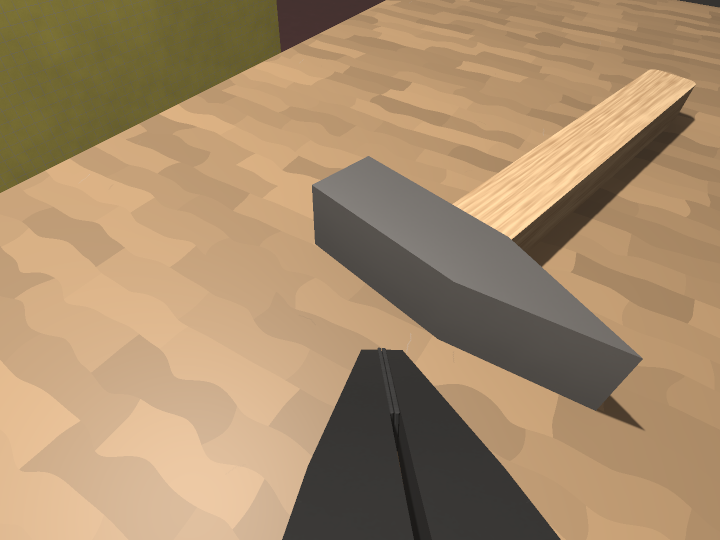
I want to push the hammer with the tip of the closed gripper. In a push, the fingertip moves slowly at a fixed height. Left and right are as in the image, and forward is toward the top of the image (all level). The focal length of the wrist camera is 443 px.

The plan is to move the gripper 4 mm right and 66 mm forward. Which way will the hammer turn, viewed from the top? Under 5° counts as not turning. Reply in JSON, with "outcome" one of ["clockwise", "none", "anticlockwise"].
{"outcome": "clockwise"}

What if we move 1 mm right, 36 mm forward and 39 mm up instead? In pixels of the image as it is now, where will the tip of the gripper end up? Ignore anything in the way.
(389, 172)

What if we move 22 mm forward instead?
(378, 300)

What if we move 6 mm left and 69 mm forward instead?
(360, 208)
